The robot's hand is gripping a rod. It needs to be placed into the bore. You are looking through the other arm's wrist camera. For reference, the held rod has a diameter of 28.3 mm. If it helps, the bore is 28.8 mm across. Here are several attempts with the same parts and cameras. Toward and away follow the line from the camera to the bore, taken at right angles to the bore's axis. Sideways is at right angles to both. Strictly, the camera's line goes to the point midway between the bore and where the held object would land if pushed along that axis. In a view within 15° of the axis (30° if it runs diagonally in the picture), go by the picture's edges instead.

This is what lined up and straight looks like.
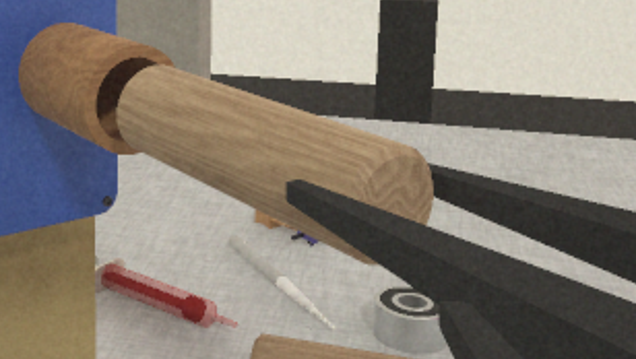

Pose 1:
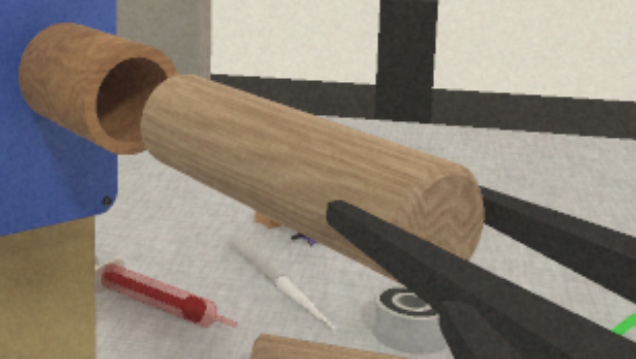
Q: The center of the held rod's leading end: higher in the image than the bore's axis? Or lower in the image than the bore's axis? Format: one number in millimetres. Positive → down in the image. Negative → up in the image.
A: +0.1

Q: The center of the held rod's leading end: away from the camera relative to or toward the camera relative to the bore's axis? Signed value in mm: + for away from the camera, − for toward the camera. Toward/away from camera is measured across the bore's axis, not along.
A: -0.1

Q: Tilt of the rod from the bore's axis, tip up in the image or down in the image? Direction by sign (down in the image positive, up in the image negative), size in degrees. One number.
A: 0

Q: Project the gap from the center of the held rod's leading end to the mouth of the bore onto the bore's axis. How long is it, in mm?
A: 25.3 mm

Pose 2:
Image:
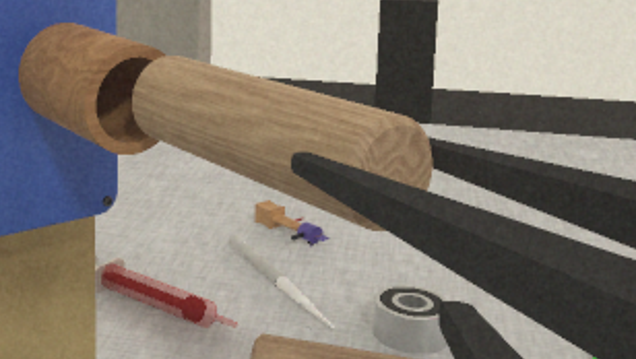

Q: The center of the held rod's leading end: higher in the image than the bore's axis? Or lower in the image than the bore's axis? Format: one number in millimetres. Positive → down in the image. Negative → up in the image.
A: -5.0

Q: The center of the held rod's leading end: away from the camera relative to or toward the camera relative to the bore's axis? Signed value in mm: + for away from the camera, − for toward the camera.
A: +9.5

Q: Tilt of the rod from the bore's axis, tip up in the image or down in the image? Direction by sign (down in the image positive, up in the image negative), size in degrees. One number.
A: +1

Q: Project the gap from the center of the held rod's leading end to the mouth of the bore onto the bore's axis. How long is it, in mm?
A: 2.4 mm
